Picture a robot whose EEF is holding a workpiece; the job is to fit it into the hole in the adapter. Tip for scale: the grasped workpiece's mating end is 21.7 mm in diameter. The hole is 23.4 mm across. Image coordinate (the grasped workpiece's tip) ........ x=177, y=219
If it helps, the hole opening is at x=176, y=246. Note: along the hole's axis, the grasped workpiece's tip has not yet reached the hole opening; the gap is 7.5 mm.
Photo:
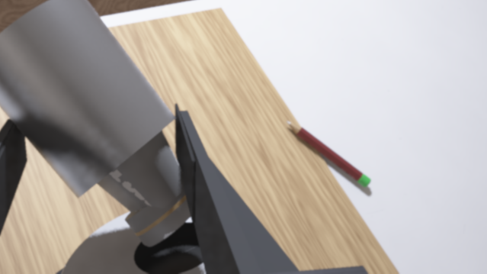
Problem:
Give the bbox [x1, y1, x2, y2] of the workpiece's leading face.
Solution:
[147, 194, 207, 246]

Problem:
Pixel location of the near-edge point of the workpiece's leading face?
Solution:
x=174, y=230

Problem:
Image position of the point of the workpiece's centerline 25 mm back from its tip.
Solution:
x=119, y=146

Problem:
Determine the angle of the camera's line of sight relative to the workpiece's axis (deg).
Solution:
81

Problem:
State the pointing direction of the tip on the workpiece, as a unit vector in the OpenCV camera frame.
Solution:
[0.63, 0.77, -0.05]

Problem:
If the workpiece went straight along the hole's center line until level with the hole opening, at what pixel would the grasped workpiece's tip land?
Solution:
x=183, y=243

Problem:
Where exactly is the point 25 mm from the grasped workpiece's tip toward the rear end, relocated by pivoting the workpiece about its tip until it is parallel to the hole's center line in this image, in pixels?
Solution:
x=156, y=134

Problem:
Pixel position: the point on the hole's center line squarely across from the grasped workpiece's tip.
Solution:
x=169, y=222

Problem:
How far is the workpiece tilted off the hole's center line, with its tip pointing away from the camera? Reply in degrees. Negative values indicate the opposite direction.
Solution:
-21

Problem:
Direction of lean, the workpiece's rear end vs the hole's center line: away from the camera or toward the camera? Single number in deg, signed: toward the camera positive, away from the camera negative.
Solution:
-21

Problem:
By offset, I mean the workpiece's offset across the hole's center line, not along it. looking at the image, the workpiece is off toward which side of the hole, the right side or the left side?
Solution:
the right side

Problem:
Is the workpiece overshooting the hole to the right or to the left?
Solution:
right

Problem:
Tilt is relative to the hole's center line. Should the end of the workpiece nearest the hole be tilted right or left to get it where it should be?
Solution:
left

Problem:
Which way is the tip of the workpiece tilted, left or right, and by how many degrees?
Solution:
Right, 25 degrees
